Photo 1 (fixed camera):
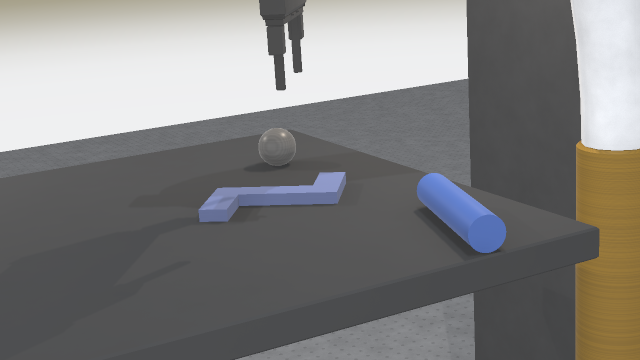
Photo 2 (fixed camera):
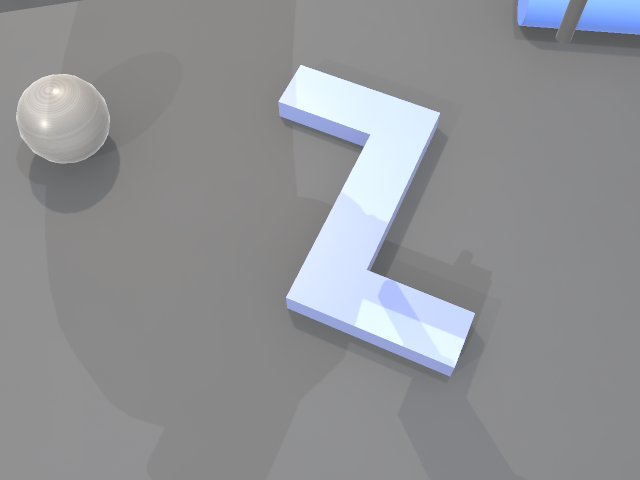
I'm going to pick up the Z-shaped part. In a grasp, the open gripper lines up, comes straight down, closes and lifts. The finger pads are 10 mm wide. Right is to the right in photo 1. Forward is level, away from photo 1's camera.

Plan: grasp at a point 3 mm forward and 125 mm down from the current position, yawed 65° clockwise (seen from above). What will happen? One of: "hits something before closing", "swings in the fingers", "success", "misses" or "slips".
slips
